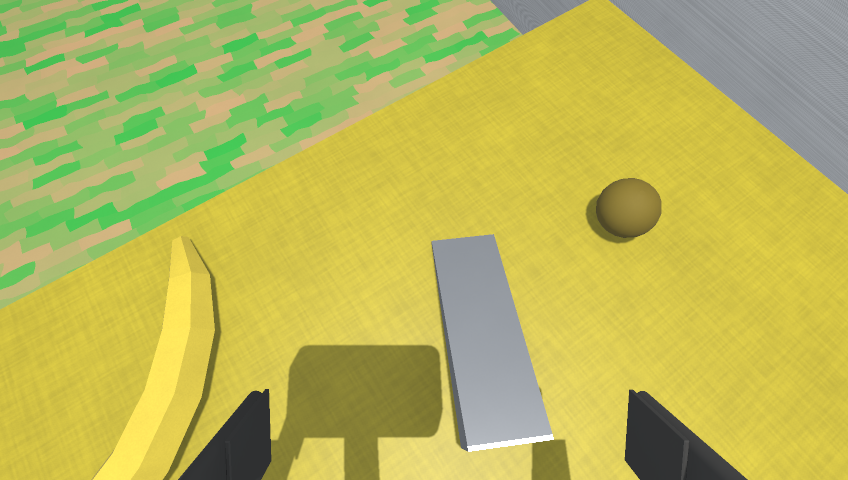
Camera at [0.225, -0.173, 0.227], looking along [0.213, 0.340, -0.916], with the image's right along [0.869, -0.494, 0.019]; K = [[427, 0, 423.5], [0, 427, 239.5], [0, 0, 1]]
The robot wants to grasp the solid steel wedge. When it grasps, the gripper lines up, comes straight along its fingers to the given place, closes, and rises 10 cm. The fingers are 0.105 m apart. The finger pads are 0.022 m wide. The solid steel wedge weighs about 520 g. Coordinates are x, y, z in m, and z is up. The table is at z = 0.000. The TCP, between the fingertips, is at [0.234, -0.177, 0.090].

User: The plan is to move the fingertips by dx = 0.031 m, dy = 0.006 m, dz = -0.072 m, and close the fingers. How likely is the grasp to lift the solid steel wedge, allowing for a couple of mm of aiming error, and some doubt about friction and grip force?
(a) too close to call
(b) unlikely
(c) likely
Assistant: c

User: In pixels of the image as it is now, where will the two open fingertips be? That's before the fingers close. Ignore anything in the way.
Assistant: [376, 377] and [599, 377]

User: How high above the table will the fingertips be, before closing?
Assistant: 0.018 m

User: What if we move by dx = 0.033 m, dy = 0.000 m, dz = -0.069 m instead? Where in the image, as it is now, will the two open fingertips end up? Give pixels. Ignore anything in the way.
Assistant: [385, 386] and [613, 387]

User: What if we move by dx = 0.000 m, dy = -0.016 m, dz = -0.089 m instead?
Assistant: [341, 457] and [562, 456]

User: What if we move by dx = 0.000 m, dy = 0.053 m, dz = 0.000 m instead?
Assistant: [212, 275] and [524, 277]

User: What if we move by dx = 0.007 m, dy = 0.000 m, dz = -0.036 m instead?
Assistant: [318, 415] and [597, 415]

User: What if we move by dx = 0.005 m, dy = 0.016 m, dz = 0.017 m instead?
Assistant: [246, 360] and [631, 361]

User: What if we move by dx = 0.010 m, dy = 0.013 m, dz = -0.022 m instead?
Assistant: [301, 375] and [594, 375]

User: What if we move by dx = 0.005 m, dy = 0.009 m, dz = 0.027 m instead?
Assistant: [242, 379] and [668, 380]
